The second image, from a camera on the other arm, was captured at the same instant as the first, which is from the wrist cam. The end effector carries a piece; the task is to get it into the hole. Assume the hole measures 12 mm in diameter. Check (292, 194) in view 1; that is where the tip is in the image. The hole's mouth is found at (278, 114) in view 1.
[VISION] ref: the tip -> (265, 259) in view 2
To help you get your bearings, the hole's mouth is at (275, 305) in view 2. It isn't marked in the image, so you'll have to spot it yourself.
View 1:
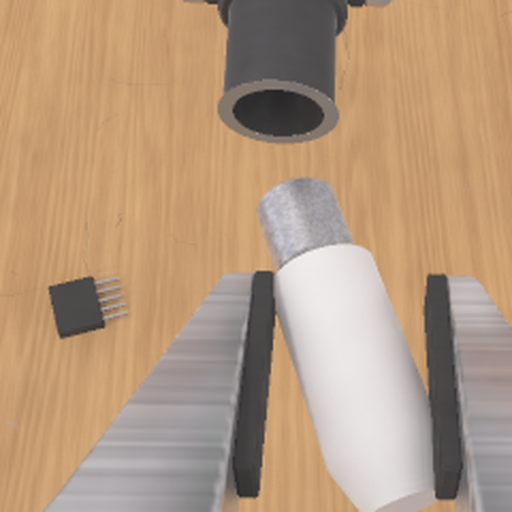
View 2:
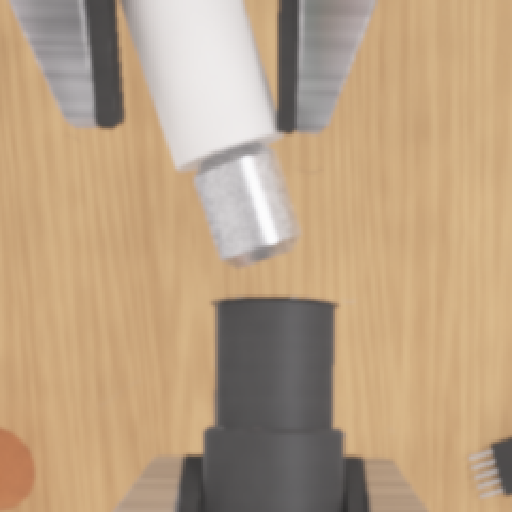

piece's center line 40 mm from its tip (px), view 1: (386, 454)
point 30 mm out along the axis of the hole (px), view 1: (268, 331)
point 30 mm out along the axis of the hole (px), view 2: (278, 49)
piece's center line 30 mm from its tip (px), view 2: (187, 20)
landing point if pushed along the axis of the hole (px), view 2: (264, 313)
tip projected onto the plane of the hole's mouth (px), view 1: (293, 149)
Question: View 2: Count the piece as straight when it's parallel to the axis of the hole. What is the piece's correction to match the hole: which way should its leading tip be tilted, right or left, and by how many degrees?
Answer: Left, 19.1 degrees
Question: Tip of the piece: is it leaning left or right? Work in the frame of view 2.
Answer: Right.
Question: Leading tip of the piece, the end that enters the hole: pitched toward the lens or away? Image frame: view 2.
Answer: Away
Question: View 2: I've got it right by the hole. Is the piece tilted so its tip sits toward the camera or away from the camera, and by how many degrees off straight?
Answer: Tip away from the camera, 10.1°
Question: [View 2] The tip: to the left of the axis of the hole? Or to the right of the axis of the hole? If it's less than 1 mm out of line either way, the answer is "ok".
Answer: left
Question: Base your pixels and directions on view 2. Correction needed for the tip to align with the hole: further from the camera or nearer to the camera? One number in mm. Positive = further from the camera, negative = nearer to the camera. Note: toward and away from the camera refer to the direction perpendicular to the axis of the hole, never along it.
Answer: -9.8
